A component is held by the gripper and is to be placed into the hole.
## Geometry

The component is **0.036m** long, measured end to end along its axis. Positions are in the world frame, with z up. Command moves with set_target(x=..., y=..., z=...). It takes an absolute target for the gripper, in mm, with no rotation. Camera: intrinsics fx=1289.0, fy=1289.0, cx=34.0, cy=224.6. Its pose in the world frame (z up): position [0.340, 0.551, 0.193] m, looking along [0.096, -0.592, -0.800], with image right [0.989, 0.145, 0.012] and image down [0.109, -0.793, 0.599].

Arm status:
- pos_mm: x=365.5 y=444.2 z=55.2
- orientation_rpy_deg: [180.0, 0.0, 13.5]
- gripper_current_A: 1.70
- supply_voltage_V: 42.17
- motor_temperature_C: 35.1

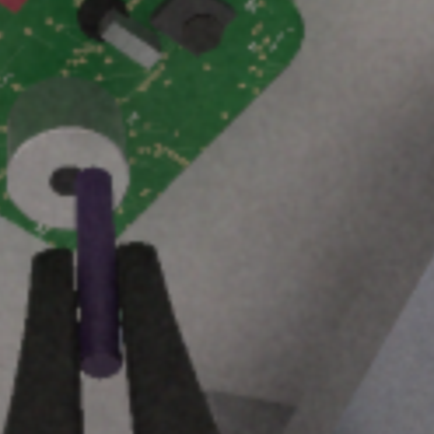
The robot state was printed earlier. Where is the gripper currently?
x=365.5 y=444.2 z=55.2
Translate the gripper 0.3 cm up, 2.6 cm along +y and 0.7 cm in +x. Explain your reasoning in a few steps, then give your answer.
Now at x=365.5 y=444.2 z=55.2
Move by x=7.0 y=26.0 z=3.0
x: 365.5 + 7.0 = 372.5
y: 444.2 + 26.0 = 470.2
z: 55.2 + 3.0 = 58.2
Answer: set_target(x=372.5, y=470.2, z=58.2)
